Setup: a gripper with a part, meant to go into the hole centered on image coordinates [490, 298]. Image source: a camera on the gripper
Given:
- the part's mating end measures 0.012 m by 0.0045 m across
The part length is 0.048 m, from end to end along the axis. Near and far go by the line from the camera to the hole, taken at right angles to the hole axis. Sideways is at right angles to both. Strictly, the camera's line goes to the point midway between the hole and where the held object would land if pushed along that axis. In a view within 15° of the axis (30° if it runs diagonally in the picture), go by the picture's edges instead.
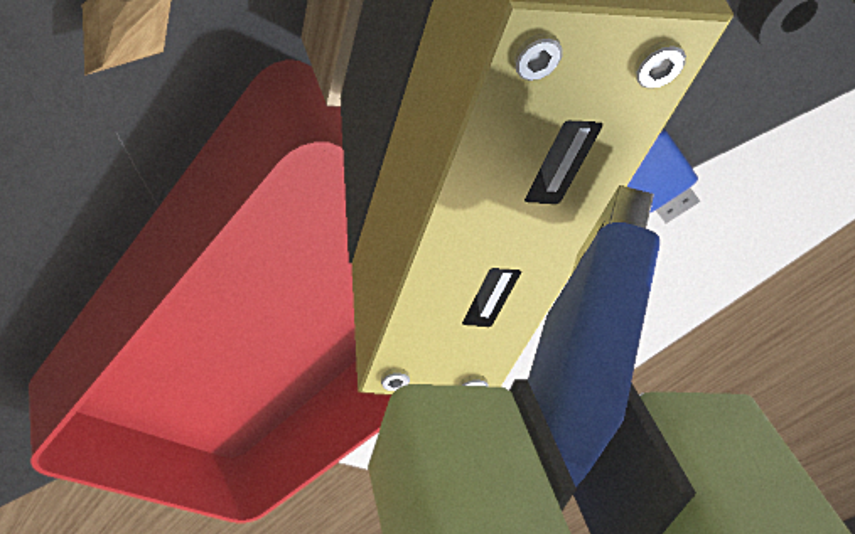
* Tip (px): (613, 225)
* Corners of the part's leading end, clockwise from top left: (619, 183), (655, 192), (608, 263), (576, 254)
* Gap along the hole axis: 0.5 cm
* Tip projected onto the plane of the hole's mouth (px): (606, 202)
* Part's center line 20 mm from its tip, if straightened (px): (647, 330)
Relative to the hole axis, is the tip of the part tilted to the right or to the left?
Right
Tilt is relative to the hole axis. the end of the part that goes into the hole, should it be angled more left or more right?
left
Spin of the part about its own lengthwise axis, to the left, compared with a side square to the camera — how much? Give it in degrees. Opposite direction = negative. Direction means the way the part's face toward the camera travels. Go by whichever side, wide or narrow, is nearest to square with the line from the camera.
-16
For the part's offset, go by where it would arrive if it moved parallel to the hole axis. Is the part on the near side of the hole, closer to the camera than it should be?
Yes
